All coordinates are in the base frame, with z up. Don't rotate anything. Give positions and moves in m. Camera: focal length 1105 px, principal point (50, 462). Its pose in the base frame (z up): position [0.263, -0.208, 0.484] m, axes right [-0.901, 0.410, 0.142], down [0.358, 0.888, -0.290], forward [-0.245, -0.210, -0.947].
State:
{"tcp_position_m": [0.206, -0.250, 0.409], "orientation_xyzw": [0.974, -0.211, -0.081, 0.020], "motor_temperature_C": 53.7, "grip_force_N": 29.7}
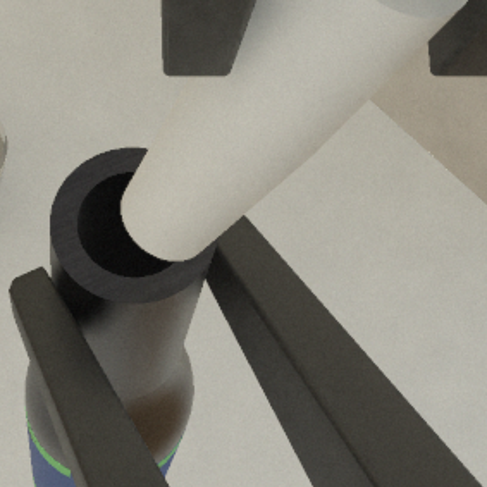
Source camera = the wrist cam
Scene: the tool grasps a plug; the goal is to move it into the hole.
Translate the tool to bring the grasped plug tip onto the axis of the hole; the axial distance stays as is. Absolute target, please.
[0.205, -0.257, 0.409]

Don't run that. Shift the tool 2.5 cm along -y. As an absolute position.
[0.206, -0.275, 0.409]

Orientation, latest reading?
[0.974, -0.211, -0.081, 0.020]
